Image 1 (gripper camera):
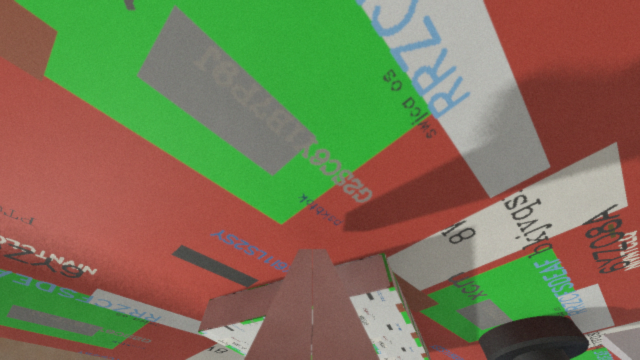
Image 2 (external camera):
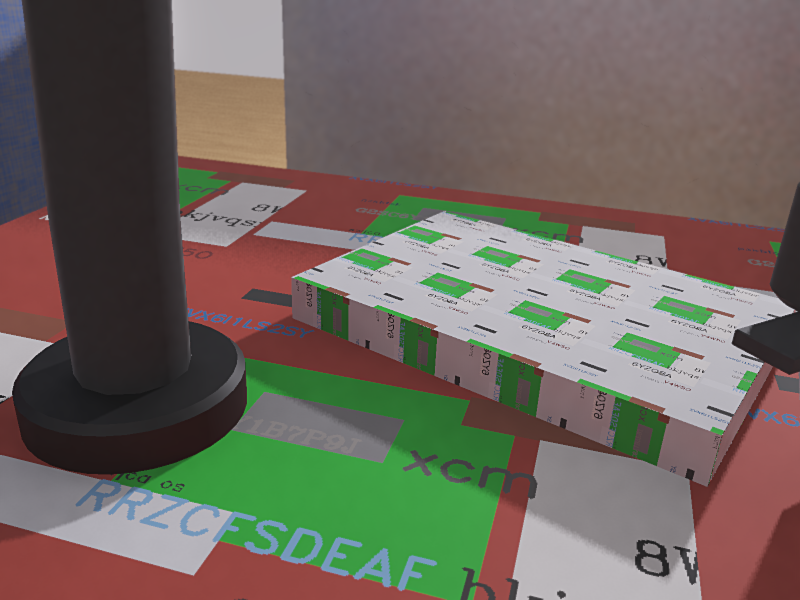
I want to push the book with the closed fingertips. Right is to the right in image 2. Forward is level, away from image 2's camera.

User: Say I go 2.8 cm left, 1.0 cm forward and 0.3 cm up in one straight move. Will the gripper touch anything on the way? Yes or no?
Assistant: Yes
